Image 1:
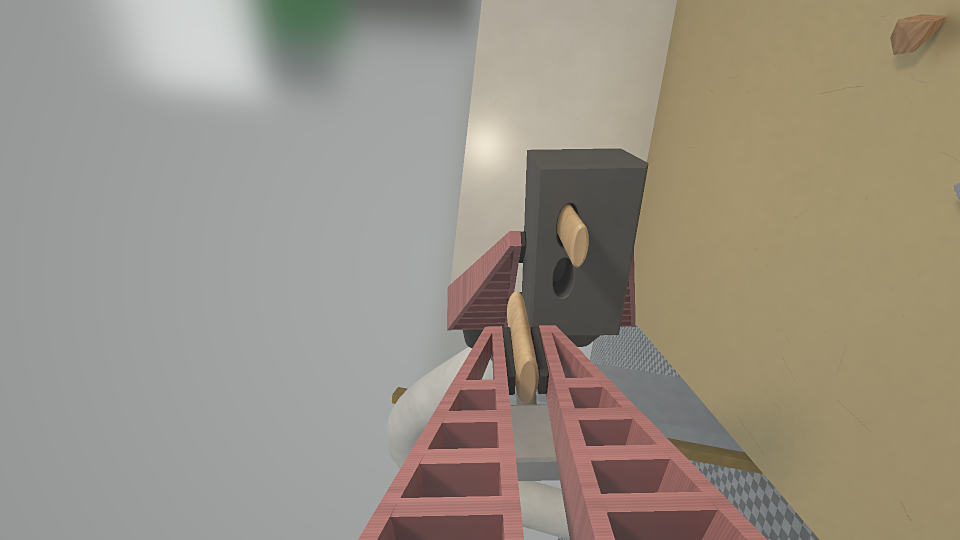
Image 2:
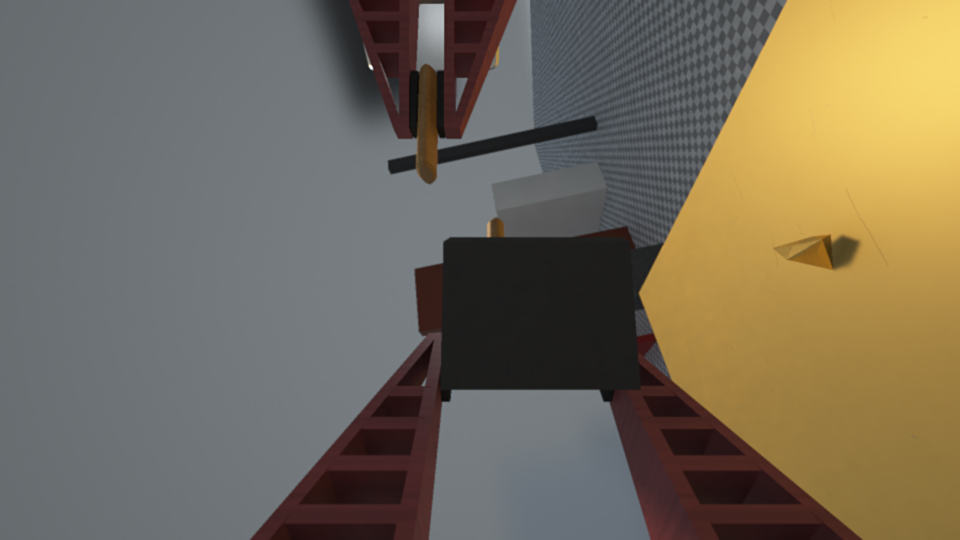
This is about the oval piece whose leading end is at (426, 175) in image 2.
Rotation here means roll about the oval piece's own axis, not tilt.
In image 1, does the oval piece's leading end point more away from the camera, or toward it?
Away
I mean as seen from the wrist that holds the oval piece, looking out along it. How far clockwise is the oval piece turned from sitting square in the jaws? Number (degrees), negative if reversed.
0
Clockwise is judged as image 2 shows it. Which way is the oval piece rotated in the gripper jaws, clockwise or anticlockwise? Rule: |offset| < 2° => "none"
none
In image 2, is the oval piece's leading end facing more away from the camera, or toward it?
Toward
